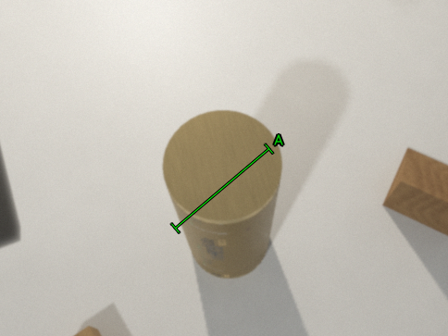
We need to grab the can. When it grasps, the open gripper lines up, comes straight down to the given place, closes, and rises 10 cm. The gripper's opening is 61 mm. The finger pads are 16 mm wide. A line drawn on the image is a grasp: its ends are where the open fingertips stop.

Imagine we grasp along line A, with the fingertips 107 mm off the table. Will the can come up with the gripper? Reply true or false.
true
